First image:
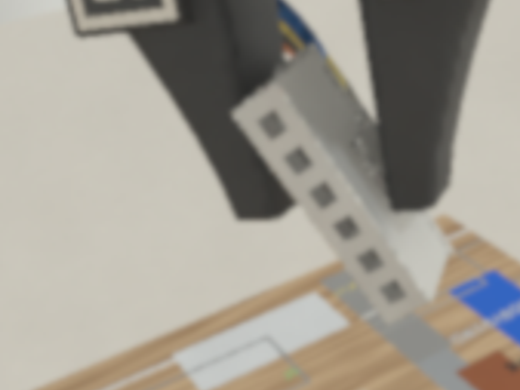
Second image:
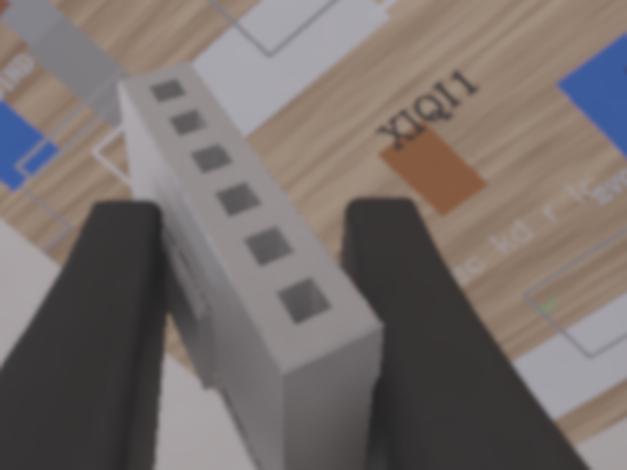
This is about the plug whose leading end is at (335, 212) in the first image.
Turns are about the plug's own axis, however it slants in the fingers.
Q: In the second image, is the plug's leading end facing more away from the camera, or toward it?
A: toward

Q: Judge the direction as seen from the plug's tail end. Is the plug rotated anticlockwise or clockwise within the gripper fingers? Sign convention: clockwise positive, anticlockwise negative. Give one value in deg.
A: 25.6
